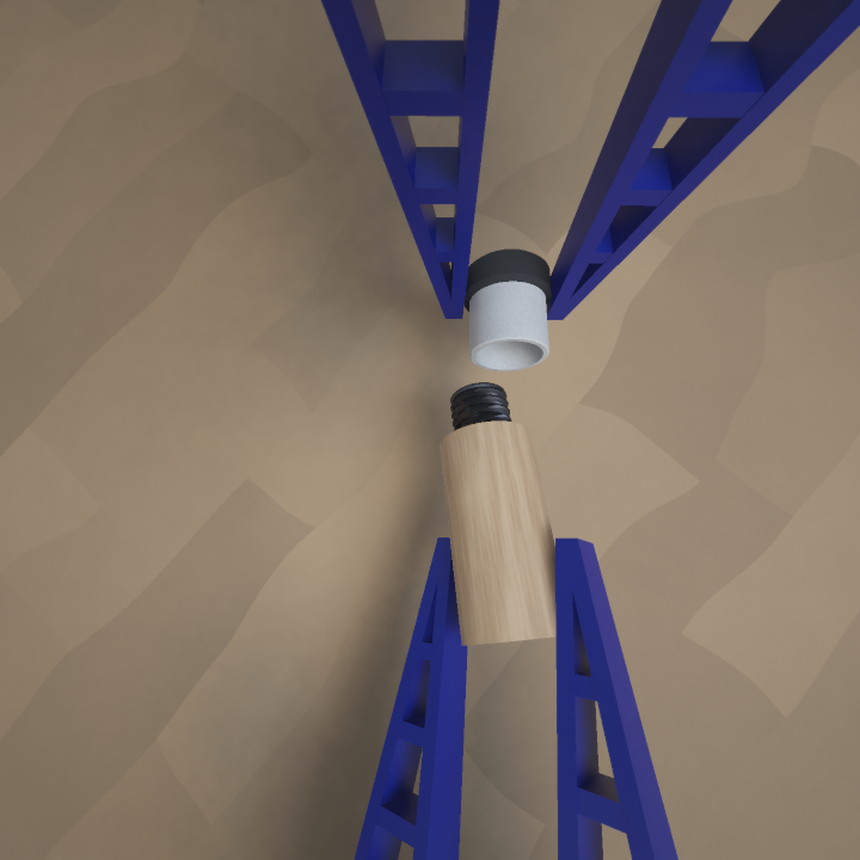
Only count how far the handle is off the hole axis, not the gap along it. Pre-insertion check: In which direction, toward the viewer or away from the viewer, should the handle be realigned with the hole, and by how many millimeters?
Toward the viewer, 12 mm
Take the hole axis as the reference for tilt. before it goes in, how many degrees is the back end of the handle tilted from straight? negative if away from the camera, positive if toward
+10°
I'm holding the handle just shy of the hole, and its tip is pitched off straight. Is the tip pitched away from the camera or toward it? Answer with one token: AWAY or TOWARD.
AWAY
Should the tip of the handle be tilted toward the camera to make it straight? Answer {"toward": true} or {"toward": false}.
{"toward": true}
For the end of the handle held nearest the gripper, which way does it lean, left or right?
right
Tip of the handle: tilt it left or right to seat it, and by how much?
Right by 8°
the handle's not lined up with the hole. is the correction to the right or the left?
to the right
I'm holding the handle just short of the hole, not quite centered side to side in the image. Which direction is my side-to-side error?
Leftward.
